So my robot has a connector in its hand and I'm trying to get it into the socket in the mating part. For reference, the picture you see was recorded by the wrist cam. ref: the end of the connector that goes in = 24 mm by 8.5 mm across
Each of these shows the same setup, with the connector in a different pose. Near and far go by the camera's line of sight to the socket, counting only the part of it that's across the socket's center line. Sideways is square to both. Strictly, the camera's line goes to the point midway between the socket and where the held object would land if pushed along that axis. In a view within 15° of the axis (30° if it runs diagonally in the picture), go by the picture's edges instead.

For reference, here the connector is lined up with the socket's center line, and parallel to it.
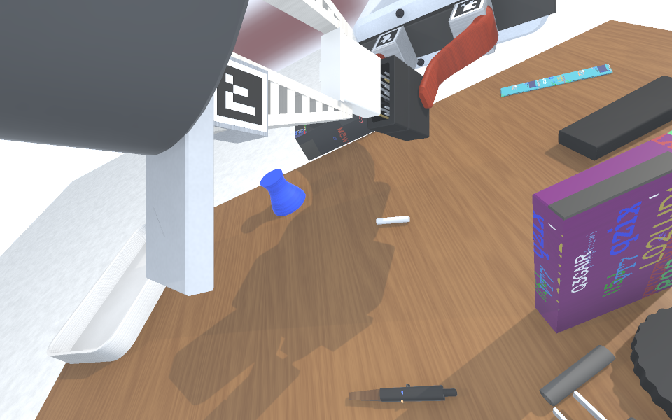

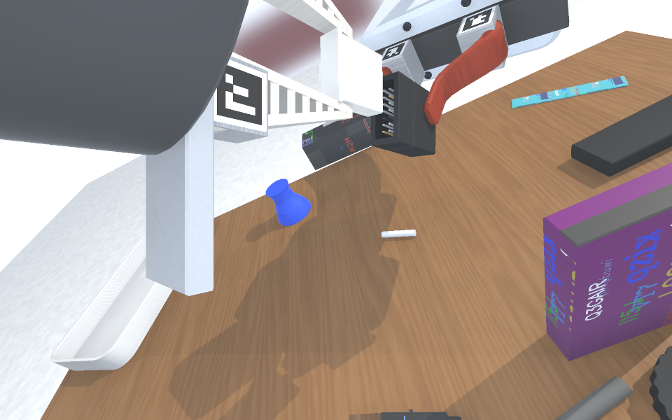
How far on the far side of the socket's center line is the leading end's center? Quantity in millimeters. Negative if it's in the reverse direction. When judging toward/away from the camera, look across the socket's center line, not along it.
6.6
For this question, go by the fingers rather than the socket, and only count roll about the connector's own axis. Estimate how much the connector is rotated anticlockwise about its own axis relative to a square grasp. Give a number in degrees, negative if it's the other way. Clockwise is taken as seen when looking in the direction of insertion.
0

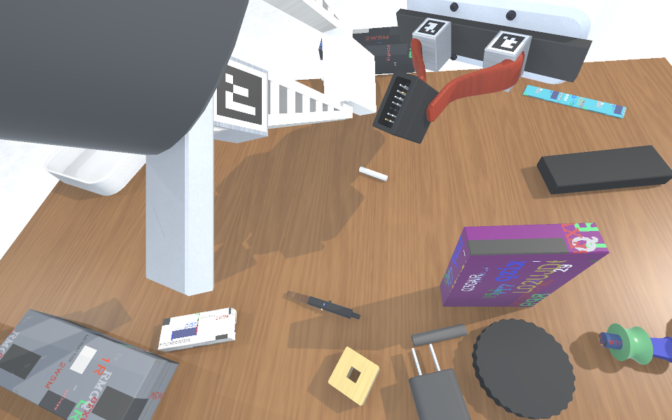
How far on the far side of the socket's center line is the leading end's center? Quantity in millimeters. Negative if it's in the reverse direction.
-1.6
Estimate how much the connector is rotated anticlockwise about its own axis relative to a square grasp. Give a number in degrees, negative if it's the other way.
0
